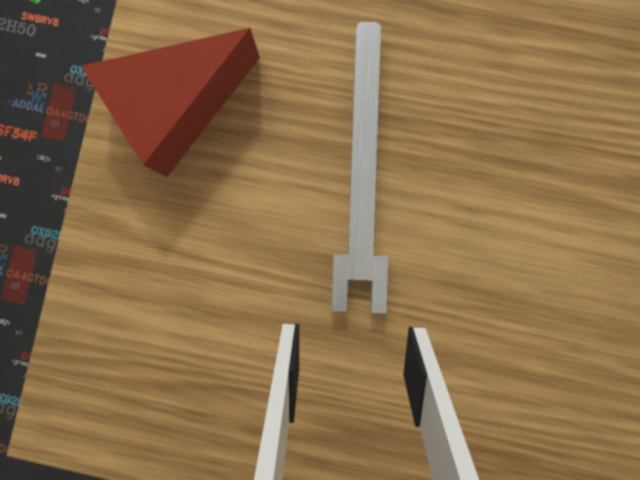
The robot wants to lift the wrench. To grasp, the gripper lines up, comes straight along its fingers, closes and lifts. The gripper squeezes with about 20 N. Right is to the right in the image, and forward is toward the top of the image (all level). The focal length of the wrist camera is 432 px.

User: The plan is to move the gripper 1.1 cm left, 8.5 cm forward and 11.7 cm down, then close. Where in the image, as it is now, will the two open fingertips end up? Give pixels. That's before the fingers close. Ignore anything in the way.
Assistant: (293, 173) and (352, 174)

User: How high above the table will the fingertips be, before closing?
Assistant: 0.7 cm

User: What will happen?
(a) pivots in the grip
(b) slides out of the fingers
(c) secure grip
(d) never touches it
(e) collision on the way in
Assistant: e
